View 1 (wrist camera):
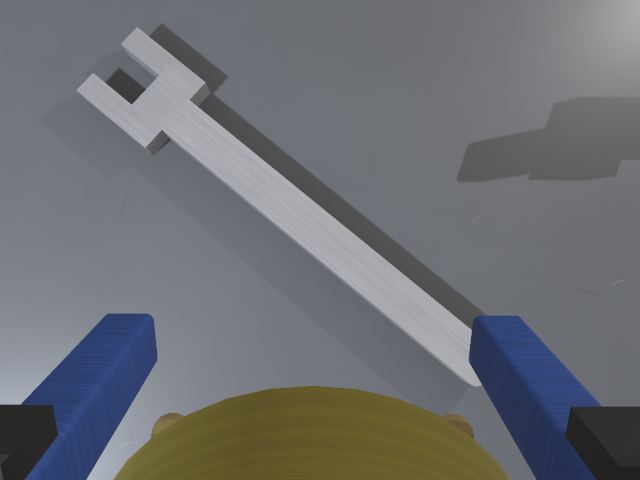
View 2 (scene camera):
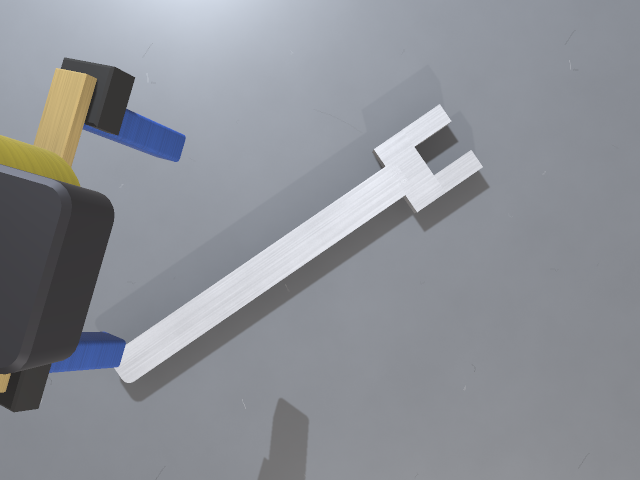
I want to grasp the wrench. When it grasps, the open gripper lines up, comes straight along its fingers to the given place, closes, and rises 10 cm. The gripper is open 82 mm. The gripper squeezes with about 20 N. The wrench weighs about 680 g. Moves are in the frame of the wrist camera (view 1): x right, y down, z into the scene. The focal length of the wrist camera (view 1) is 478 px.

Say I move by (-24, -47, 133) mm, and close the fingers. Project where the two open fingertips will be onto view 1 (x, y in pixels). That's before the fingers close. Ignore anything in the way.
(195, 199) and (347, 200)

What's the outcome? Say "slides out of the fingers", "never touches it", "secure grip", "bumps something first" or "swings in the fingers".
slides out of the fingers
